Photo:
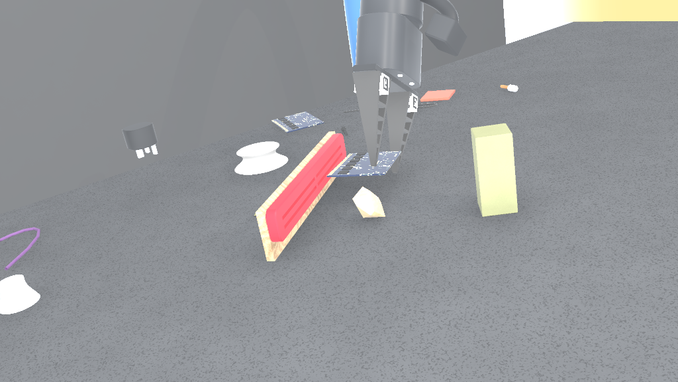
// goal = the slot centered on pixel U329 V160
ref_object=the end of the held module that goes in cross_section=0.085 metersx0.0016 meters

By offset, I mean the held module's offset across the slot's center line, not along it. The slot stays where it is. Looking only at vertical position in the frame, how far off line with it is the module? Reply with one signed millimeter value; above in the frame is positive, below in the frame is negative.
-4.8 mm

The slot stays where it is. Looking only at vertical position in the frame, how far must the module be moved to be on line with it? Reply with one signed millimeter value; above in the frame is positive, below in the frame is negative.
+4.8 mm

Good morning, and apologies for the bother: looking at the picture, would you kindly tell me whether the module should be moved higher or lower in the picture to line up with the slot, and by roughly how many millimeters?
Higher, by 4.8 mm
